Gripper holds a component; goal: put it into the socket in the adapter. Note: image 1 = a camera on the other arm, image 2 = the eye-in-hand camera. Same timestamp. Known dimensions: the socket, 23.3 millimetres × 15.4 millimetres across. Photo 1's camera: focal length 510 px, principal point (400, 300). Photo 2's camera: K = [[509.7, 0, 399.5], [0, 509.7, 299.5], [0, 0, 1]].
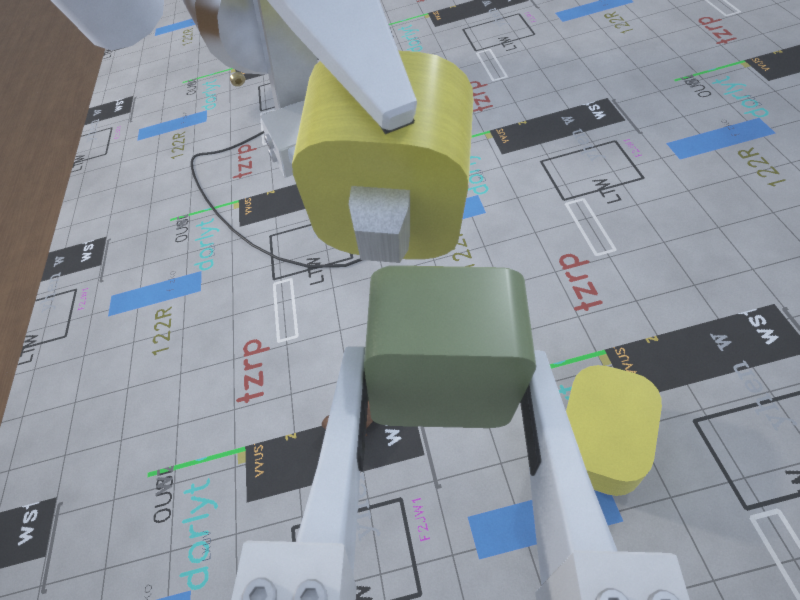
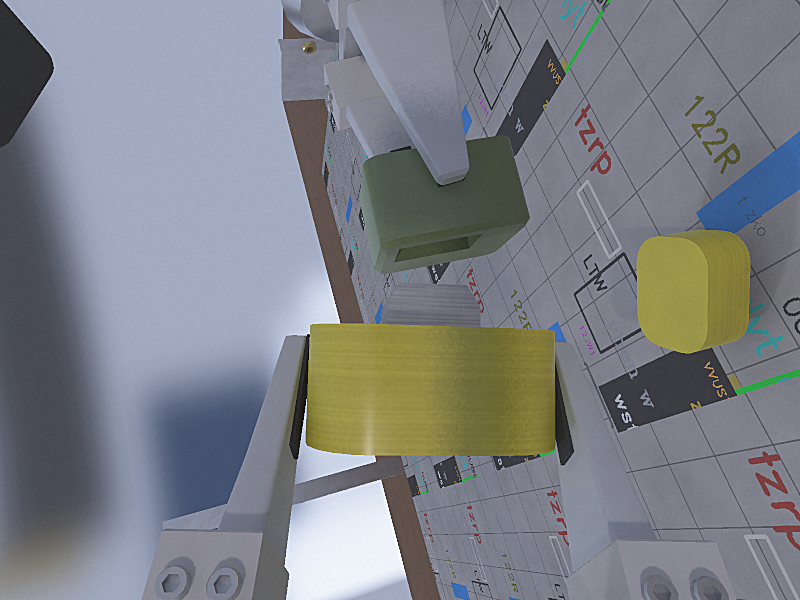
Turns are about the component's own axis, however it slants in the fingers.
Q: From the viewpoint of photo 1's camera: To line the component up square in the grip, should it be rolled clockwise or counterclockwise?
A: clockwise
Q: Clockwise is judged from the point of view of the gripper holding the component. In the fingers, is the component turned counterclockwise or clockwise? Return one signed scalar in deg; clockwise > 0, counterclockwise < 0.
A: +6.0
